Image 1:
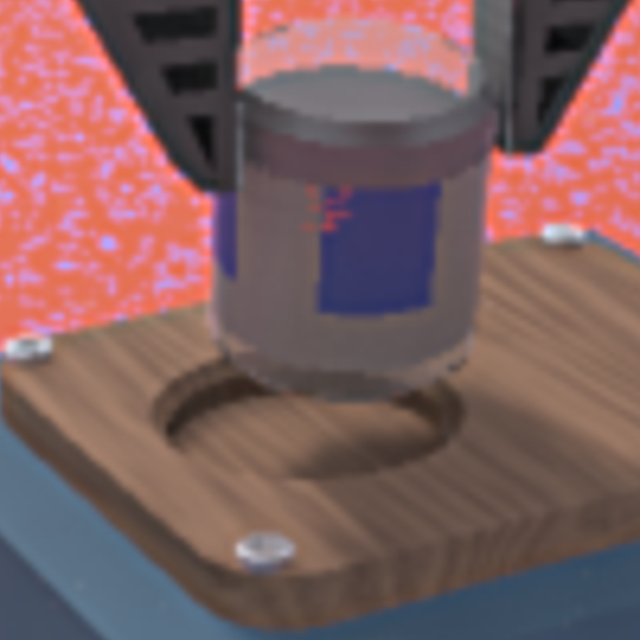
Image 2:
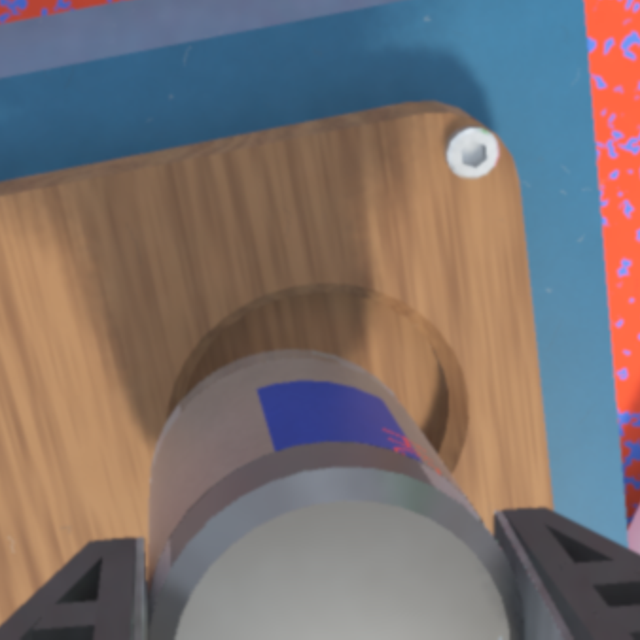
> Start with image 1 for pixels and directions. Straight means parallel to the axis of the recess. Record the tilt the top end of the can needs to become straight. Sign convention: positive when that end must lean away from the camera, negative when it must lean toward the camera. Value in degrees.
8°

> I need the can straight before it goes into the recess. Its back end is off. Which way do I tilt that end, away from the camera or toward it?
Away from the camera.

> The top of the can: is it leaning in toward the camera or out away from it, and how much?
In toward the camera, 8 degrees

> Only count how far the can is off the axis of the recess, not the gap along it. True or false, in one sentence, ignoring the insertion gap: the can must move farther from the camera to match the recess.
False, it must not move farther from the camera.

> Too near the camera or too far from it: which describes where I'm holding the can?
Too far from it.

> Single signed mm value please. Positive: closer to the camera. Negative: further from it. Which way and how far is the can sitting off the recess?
-4

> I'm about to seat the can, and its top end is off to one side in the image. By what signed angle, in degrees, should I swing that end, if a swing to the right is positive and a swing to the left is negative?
-3°

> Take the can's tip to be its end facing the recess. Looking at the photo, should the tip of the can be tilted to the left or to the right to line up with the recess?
To the right.

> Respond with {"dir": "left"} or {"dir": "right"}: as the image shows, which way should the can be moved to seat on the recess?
{"dir": "left"}

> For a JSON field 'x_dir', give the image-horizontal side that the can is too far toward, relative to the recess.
right
